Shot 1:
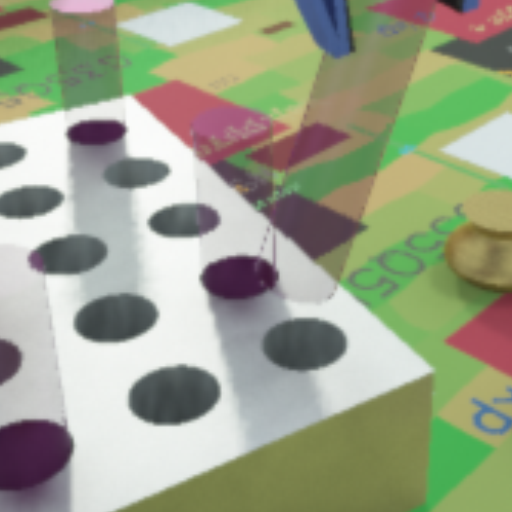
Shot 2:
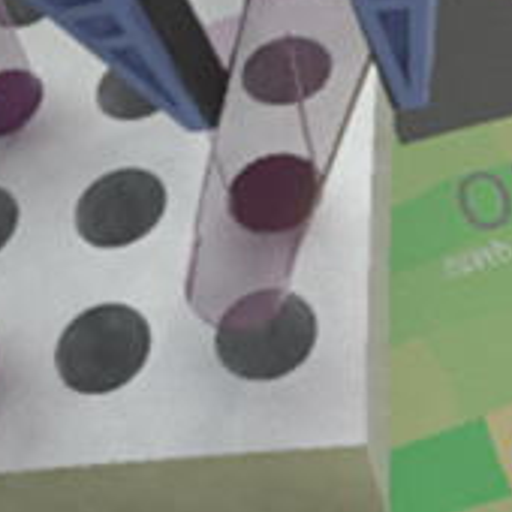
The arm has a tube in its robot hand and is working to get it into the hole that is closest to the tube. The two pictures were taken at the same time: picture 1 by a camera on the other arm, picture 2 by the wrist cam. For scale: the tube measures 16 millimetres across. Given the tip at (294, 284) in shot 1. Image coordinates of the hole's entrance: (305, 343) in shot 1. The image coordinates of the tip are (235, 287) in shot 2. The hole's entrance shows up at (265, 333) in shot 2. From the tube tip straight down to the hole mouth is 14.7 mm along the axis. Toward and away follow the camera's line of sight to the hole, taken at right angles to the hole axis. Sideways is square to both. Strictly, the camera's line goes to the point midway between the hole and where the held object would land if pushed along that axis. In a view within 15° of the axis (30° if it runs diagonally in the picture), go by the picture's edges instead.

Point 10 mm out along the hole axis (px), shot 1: (304, 301)
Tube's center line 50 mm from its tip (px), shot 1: (376, 38)
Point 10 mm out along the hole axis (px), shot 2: (254, 302)
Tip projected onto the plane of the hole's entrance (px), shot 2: (252, 333)
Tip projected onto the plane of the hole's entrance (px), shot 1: (295, 346)
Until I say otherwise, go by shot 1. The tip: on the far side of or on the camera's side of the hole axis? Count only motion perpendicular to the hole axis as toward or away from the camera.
Camera's side
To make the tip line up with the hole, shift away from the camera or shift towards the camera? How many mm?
Away, 0.9 mm
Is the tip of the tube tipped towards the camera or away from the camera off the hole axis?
Towards
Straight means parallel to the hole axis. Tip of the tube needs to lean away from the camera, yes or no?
Yes
